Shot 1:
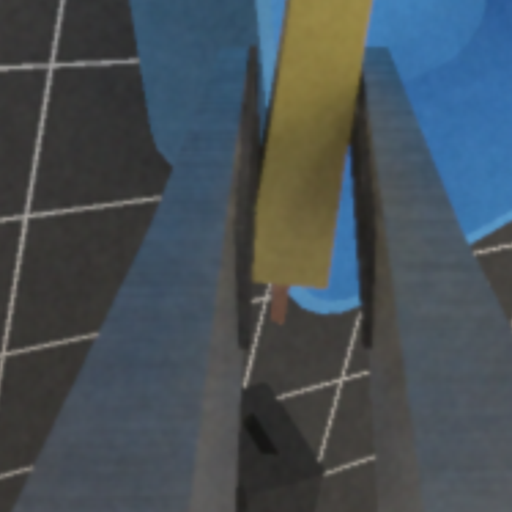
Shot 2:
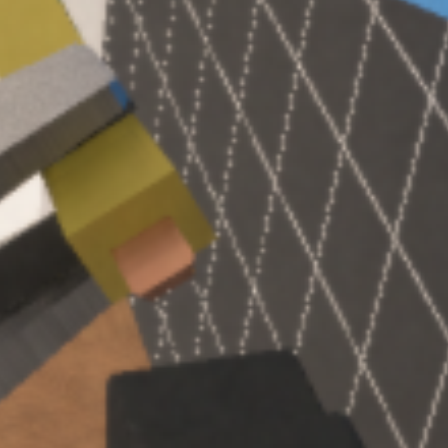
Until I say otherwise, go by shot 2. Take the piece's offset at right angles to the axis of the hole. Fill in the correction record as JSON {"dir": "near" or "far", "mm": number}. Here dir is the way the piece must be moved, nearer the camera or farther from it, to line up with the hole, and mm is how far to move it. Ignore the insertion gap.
{"dir": "near", "mm": 0.8}
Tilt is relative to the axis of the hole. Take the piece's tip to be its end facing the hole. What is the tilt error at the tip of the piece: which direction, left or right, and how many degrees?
Right, 3.3°
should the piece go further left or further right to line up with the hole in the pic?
further left
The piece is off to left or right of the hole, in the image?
Right
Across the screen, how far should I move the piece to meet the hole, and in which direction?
2.0 mm to the left
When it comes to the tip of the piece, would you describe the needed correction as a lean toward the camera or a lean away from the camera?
Away
